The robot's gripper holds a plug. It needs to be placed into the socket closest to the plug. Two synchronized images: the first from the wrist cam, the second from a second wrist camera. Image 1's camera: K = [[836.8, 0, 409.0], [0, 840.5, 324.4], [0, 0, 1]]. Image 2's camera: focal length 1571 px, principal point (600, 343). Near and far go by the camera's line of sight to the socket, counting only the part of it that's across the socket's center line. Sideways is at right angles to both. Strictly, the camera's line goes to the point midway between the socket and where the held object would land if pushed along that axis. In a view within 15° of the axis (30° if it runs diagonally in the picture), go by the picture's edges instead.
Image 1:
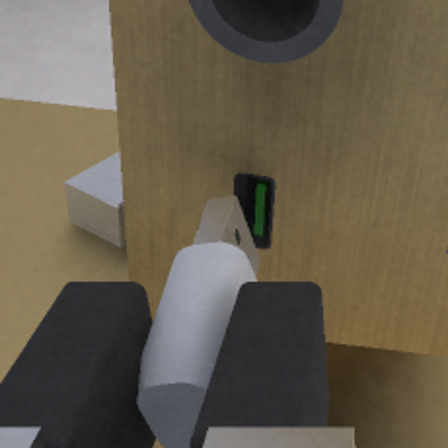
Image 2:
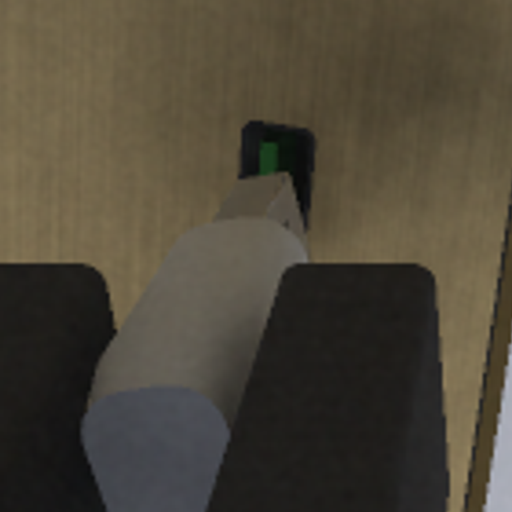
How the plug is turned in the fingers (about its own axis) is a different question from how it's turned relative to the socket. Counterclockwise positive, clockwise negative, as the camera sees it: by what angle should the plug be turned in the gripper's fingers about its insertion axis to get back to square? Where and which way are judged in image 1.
-10°
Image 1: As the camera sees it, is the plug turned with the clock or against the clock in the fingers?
against
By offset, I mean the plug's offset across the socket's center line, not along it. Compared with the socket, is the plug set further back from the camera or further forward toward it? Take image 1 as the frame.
Further forward
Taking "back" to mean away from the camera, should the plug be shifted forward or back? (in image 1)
back
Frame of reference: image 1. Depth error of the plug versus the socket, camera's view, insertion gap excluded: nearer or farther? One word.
nearer
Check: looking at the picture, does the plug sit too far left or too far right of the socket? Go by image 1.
Too far left
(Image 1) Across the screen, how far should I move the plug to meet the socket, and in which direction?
2 mm to the right
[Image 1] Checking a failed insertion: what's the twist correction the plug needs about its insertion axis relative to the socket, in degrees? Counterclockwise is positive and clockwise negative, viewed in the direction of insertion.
-19°
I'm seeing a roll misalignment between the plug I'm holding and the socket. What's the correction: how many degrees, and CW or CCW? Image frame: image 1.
19° CW
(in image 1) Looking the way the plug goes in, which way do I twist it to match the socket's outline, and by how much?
Clockwise, 19°
